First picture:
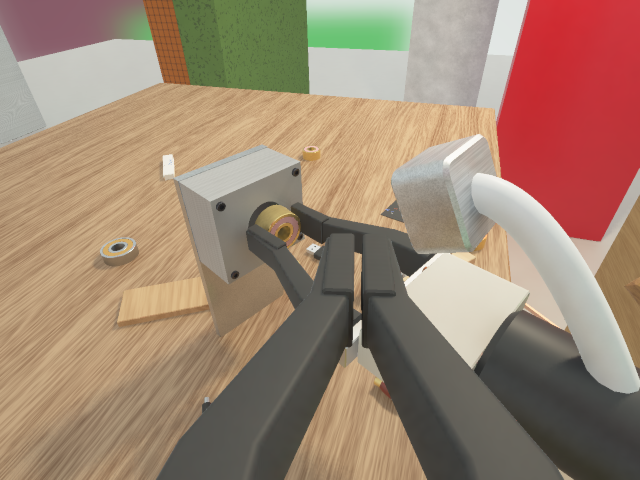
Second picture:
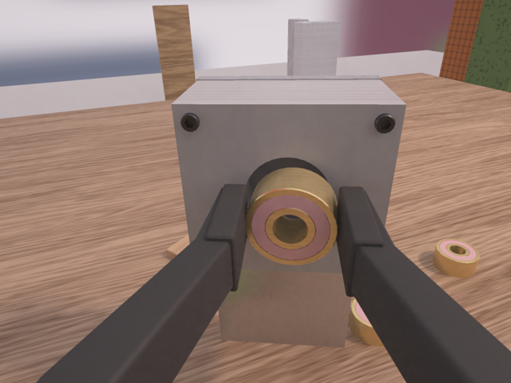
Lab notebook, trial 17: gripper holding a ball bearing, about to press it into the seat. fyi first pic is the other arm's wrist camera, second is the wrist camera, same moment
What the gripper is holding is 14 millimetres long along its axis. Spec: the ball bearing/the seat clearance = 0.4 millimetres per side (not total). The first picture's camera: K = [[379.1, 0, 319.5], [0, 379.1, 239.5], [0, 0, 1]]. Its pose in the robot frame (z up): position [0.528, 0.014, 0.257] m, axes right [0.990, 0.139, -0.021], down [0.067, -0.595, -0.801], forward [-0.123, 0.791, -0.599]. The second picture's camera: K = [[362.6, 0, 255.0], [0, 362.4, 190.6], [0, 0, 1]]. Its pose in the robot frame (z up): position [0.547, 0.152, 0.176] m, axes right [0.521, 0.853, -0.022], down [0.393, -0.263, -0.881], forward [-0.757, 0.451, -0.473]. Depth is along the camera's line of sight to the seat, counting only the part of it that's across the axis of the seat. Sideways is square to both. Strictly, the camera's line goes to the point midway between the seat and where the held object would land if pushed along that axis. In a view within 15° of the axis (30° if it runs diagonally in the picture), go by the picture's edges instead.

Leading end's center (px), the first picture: (271, 224)
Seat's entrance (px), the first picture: (265, 221)
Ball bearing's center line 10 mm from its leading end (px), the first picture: (280, 230)
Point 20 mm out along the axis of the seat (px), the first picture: (285, 233)
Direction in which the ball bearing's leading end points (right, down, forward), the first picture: [-0.65, -0.46, 0.60]
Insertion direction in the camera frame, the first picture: [-0.71, -0.41, 0.57]
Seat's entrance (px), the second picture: (287, 196)
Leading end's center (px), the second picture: (293, 205)
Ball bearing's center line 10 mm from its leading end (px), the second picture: (291, 222)
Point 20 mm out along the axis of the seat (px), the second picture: (286, 230)
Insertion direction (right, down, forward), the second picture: [0.09, -0.47, 0.88]
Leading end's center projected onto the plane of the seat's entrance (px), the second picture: (293, 200)
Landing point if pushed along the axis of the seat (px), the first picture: (268, 222)

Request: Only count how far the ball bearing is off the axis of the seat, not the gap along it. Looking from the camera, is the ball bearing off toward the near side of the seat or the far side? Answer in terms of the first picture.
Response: Far side

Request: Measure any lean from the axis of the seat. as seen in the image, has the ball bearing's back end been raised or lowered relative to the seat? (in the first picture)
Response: it's been lowered.

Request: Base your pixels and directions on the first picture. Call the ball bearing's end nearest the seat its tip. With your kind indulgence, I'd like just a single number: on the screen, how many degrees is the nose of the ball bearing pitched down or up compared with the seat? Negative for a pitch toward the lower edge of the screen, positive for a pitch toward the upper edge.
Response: +4.7°

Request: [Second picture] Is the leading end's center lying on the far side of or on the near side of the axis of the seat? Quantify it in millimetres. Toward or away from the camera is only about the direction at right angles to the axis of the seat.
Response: 2 mm to the far side

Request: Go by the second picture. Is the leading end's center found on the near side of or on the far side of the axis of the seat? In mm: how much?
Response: 2 mm to the far side
